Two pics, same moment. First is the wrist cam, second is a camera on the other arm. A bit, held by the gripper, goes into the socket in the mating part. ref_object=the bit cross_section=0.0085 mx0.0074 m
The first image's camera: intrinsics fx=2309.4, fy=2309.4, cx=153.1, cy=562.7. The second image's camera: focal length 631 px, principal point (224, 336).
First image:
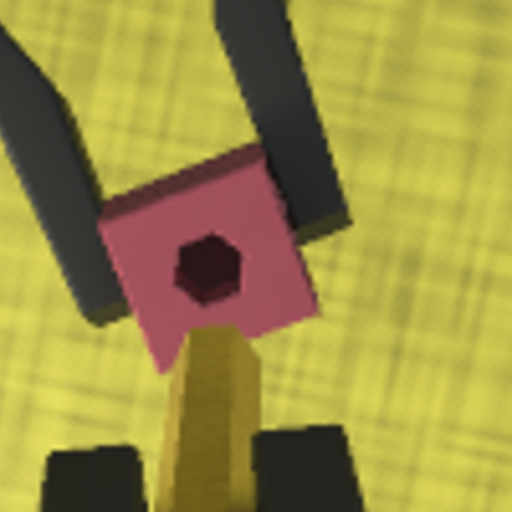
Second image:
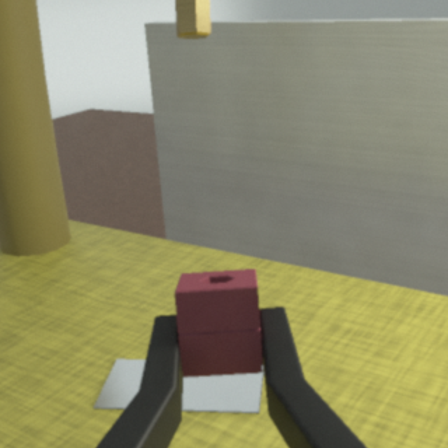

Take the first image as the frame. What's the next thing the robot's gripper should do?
Tilt the bit's tail end 3° up in the image, pivoting on its tip. Turn it 15° counterclockwise, as seen from its tail end. Move the bit 0.8 mm left and 0.8 mm down in the image. Then guide it straight in.
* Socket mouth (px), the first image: (210, 269)
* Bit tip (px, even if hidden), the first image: (216, 361)
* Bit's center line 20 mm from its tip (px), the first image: (212, 418)
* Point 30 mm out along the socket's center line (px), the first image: (209, 315)
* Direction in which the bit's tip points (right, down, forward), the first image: [0.04, -0.33, 0.94]
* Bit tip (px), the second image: (193, 36)
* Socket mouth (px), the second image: (217, 279)
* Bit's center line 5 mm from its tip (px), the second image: (192, 13)
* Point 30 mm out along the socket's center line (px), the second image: (208, 163)
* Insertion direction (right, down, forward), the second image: [0.07, 0.94, 0.33]
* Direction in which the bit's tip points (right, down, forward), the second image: [0.04, 0.96, 0.29]
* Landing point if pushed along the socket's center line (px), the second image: (213, 279)
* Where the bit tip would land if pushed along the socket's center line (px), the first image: (216, 262)
